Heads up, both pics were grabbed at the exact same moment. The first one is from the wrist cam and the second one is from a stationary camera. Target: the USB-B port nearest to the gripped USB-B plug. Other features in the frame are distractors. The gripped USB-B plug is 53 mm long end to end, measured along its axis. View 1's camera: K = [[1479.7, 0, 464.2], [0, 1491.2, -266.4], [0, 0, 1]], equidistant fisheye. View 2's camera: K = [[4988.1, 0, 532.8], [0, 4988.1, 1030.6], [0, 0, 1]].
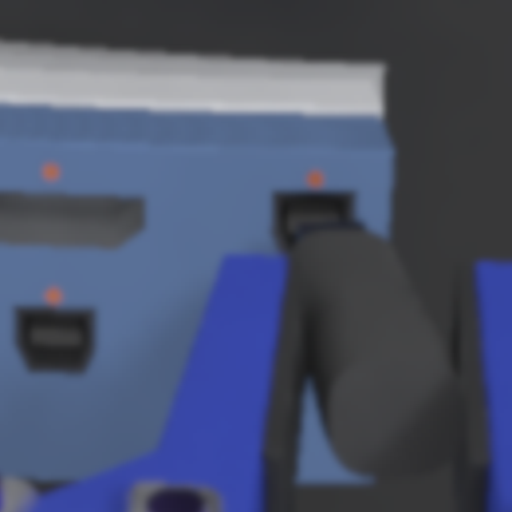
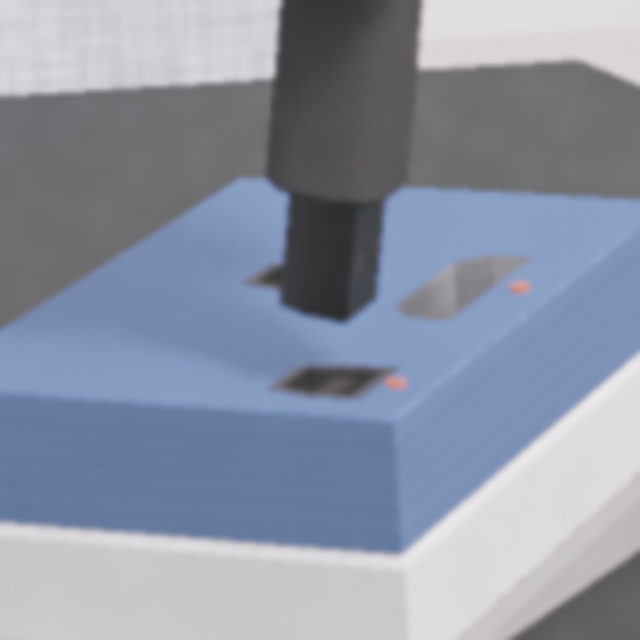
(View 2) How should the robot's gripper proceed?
Swing the gripped USB-B plug's tail end 8° left and 4° farther from the camera, pivoting on its tip. Shift the gripped USB-B plug 1.4 mm farther from the camera. Then guide it straight in.
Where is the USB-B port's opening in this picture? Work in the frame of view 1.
[313, 226]
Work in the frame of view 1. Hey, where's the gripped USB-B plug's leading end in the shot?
[330, 249]
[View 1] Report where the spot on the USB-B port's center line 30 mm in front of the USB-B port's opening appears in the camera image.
[339, 342]
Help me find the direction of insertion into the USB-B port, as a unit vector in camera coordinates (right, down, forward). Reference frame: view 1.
[-0.19, -0.11, 0.98]
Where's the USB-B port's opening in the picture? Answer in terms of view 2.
[331, 380]
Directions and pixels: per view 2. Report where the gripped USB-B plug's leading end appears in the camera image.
[325, 306]
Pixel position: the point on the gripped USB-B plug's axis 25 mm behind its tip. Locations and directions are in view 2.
[348, 47]
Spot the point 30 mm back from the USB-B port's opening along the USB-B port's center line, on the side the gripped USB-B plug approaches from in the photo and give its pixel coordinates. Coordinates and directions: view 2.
[310, 68]
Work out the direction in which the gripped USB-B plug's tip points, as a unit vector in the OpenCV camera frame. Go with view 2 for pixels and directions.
[-0.10, 0.88, 0.46]
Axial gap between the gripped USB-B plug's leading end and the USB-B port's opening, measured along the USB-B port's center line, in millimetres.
7.7 mm
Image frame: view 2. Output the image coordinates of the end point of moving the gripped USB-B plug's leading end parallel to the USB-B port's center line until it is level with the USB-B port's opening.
[330, 385]
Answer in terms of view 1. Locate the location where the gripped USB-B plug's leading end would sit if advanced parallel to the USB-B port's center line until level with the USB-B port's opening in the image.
[323, 222]
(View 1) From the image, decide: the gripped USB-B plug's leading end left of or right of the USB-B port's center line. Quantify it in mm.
Right, 1.4 mm
